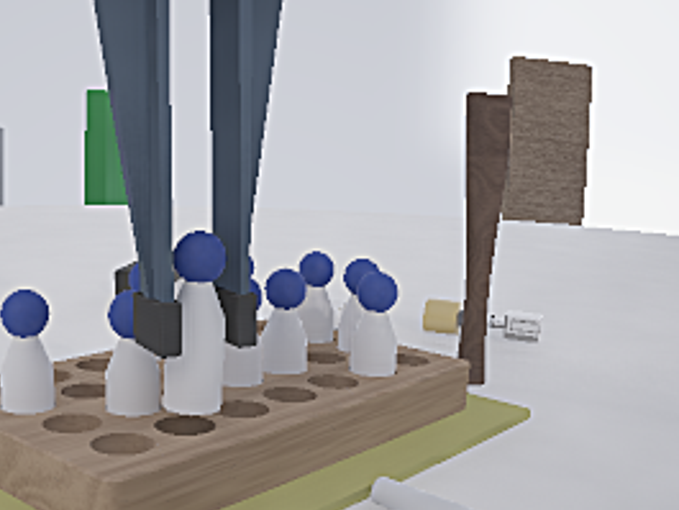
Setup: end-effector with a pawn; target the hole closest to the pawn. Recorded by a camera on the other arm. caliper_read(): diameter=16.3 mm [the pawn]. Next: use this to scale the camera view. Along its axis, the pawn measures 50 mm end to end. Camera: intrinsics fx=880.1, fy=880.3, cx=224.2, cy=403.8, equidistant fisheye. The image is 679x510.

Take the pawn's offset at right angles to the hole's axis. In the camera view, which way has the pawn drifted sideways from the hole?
To the right
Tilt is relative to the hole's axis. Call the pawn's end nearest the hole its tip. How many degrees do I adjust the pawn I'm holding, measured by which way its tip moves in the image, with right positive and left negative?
2°
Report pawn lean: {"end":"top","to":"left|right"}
{"end":"top","to":"right"}
